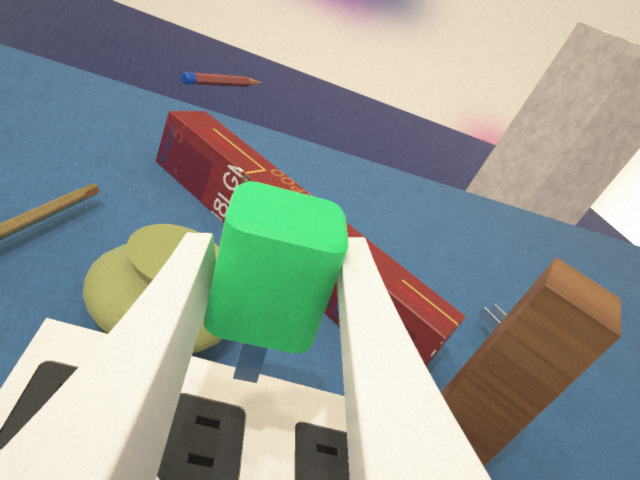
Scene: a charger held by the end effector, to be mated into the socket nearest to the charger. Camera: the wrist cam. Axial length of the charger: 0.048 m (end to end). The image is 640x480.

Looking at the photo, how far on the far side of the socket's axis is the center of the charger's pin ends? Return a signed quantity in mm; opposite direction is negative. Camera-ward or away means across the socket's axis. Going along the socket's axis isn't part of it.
3.4
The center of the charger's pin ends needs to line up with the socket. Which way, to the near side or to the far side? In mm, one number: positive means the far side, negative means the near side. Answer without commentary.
-3.4
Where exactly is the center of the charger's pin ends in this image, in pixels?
(247, 362)
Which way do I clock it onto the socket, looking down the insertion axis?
Counterclockwise
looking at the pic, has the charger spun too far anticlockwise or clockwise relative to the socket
clockwise
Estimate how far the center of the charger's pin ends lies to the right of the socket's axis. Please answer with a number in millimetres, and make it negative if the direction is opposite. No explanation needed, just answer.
0.9
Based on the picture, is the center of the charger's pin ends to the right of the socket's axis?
yes
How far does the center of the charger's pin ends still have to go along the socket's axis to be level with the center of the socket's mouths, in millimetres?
33.3 mm
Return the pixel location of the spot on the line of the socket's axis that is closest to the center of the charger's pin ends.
(240, 369)
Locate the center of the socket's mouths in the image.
(205, 440)
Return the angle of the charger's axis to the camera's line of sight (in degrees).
45°
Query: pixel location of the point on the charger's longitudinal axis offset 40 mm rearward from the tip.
(283, 239)
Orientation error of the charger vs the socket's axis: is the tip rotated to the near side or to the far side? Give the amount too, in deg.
0°
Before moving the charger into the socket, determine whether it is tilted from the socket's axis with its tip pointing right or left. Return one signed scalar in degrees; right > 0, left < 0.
8
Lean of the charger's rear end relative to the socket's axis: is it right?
no
